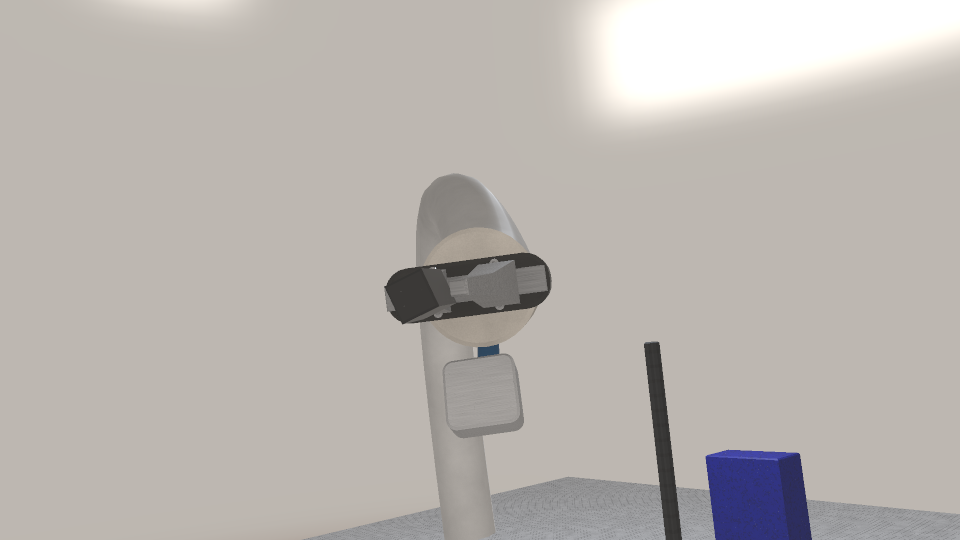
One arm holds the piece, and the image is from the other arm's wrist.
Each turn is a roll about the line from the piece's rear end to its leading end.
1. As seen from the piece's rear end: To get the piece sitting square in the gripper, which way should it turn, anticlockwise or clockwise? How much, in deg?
anticlockwise, 18 degrees
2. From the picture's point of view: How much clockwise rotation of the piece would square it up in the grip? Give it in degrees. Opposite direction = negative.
18
